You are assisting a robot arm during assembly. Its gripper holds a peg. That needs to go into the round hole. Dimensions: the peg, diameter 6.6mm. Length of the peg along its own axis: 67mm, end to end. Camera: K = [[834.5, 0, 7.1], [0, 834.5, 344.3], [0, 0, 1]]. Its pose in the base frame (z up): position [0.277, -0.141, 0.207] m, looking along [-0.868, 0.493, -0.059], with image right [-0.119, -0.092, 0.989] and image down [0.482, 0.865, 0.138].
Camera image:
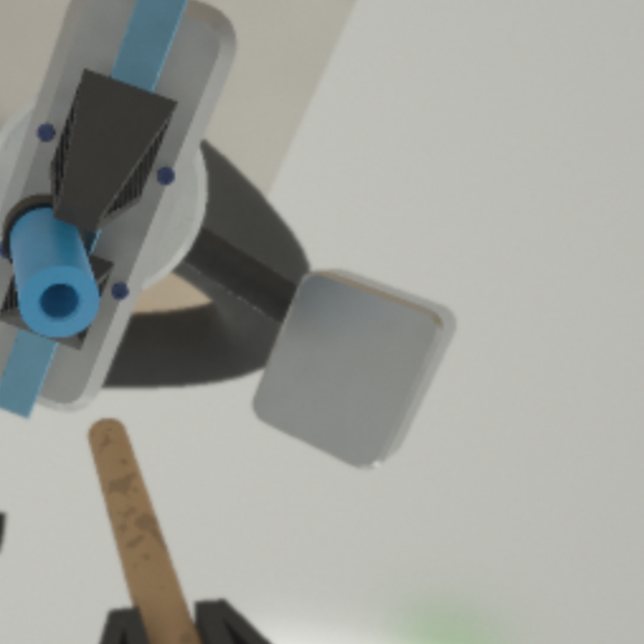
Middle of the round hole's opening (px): (59, 302)
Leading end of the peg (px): (107, 434)
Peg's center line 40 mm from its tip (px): (159, 606)
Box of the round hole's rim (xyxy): [40, 285, 78, 319]
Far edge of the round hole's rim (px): (63, 319)
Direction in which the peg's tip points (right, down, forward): [-0.06, -0.43, 0.90]
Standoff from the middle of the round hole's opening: 26.0 mm
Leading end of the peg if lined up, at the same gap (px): (77, 376)
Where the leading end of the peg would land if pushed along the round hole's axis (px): (85, 355)
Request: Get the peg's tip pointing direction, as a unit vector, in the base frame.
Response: [-0.98, 0.07, -0.17]
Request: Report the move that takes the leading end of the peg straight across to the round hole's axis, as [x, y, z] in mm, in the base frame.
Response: [1.1, -11.1, -6.4]
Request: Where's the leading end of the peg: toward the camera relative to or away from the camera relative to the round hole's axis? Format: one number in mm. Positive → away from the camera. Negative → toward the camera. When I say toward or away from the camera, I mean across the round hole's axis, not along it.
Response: 12.6
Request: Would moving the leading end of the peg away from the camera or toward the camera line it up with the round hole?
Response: Toward
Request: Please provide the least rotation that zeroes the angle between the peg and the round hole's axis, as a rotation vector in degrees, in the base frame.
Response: [-1, 0, 4]
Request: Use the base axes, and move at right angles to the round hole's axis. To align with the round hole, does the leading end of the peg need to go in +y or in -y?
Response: -y
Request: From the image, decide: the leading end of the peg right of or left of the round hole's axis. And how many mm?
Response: Right, 2.3 mm
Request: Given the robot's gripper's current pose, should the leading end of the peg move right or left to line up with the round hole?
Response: Left
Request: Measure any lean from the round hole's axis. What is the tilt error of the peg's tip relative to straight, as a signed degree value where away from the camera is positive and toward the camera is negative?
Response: +4°
